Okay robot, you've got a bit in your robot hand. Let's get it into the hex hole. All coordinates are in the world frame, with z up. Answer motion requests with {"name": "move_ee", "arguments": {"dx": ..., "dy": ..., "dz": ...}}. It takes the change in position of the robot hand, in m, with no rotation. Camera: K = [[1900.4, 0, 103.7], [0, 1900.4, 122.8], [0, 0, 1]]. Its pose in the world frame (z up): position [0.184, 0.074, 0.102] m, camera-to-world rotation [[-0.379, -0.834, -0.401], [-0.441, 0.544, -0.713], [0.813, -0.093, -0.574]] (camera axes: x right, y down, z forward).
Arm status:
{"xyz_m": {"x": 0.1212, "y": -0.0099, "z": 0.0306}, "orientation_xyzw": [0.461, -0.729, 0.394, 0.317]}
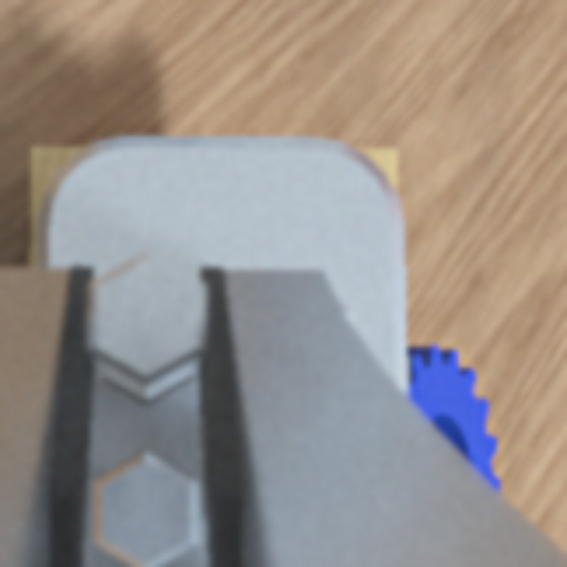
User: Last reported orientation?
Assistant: [0.461, -0.729, 0.394, 0.317]
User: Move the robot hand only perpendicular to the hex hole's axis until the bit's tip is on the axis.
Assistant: {"name": "move_ee", "arguments": {"dx": -0.0001, "dy": 0.0000, "dz": 0.0000}}
